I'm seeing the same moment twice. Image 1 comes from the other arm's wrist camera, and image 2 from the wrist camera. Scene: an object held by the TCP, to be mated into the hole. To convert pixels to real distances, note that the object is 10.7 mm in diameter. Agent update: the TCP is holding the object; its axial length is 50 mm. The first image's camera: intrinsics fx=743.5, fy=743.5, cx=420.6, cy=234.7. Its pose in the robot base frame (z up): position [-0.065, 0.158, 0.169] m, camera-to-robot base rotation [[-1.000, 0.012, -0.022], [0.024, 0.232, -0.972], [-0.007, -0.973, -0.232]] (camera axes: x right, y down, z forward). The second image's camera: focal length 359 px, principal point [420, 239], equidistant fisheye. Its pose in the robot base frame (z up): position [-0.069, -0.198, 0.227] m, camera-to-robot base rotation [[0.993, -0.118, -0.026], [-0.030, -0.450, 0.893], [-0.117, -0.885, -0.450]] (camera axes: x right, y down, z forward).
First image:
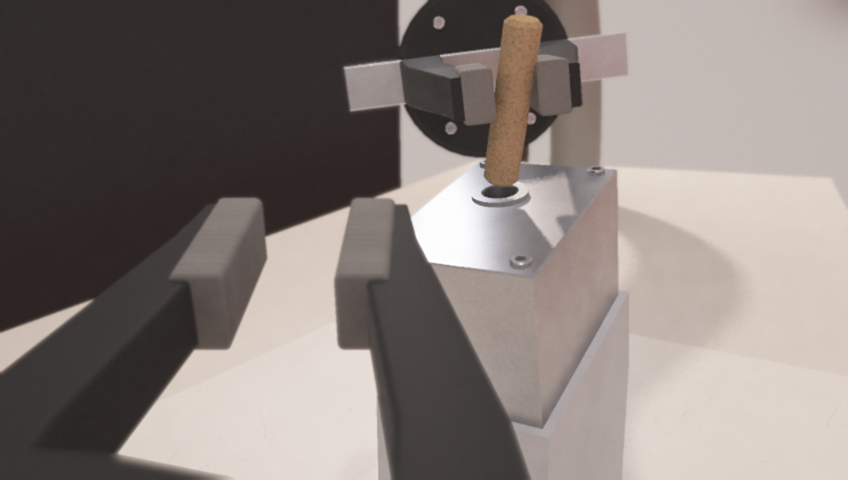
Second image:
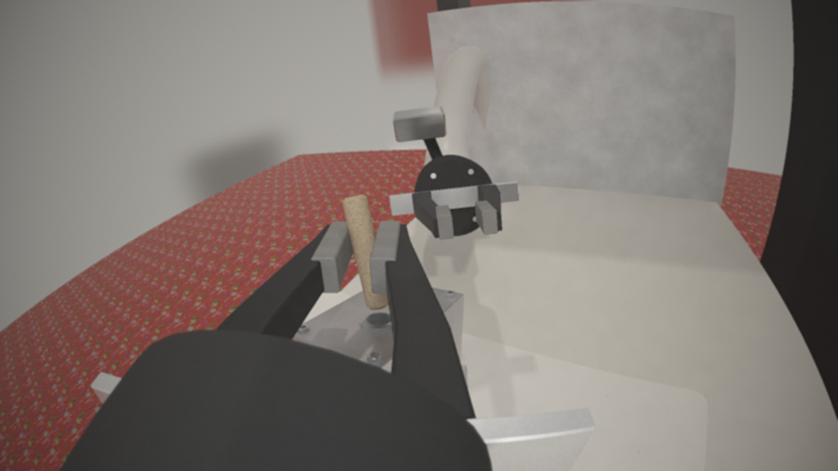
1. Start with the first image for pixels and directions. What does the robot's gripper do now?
Swing the object's rear end 11 deg left and 5 deg farther from the camera, pivoting on its leading end. Move the object 3 mm farther from the camera. Then push it straight in.
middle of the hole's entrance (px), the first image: [499, 191]
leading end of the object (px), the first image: [500, 181]
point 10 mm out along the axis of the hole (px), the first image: [497, 161]
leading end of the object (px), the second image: [379, 306]
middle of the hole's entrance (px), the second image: [379, 318]
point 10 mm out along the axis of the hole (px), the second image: [378, 298]
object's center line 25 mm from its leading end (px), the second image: [366, 253]
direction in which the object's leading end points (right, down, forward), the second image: [0.19, 0.97, 0.16]
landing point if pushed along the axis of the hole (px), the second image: [379, 315]
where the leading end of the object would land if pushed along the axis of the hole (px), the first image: [501, 194]
